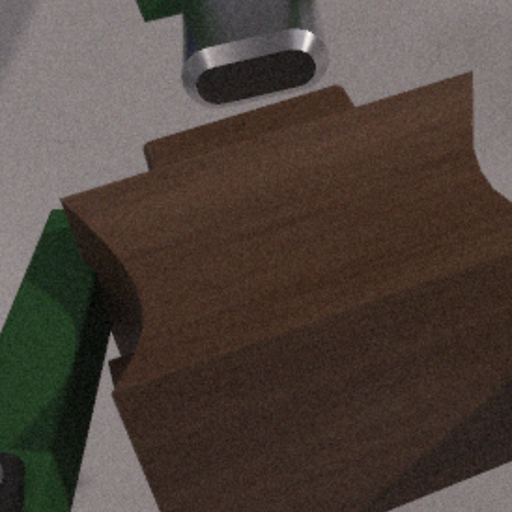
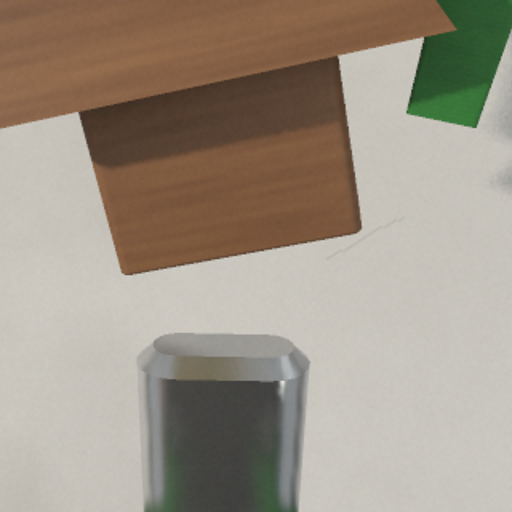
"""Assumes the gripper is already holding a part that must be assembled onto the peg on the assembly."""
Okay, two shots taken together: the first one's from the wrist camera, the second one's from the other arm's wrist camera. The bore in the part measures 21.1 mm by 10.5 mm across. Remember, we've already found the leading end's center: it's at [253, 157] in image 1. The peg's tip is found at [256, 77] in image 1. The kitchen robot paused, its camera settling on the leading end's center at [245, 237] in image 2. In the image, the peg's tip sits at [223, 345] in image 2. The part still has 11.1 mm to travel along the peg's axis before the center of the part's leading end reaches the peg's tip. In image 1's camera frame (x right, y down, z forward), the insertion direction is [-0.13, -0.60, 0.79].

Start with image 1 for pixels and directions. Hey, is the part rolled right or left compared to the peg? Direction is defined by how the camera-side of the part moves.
right

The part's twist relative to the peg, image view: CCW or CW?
CW

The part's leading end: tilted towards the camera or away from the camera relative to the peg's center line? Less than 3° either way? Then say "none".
towards

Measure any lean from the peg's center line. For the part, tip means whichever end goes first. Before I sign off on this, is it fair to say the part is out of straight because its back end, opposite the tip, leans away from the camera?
Yes

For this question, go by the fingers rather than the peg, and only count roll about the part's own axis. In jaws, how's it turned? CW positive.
-7°

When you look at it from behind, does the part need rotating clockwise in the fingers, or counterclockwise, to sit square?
clockwise

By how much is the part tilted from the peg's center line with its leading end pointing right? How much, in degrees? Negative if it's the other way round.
-14

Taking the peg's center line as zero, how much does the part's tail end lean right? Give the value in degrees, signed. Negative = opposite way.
14

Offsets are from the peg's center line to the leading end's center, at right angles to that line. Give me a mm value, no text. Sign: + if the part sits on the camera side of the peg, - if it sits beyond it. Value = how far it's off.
-5

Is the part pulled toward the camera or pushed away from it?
pushed
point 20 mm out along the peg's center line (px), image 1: [263, 163]
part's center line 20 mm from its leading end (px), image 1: [302, 260]
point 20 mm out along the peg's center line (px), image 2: [226, 172]
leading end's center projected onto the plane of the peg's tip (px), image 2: [242, 326]
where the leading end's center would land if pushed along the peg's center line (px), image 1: [249, 111]

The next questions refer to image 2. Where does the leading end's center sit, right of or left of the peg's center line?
right

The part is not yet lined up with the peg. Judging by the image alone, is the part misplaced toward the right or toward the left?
Toward the right
